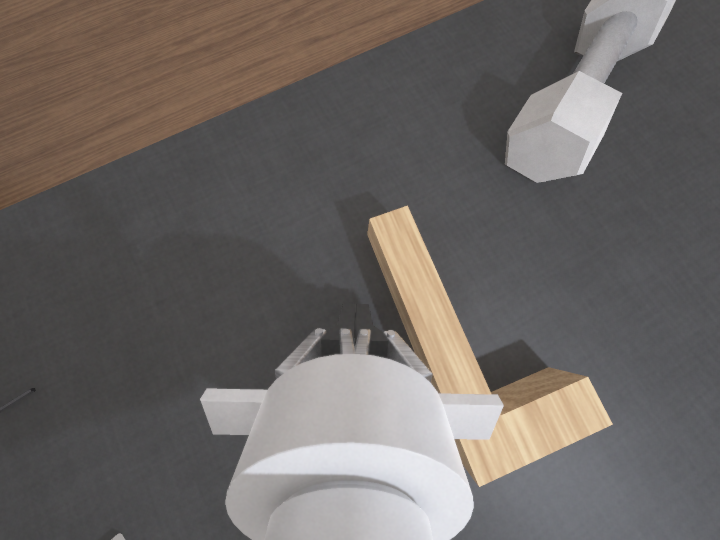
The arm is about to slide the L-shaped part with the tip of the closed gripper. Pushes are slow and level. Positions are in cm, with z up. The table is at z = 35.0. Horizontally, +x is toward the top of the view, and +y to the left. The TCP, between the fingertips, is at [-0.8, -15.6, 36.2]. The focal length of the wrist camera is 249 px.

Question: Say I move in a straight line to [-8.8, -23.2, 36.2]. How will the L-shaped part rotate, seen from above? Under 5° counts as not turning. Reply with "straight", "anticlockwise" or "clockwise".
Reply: anticlockwise
